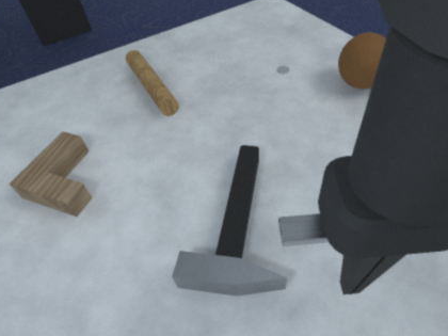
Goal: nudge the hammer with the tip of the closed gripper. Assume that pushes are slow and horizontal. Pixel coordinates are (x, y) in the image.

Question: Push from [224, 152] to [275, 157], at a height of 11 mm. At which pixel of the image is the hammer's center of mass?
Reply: [222, 267]

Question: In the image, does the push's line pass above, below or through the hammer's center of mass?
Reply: Above it

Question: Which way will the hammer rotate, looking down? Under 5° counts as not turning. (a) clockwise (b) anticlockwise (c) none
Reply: a
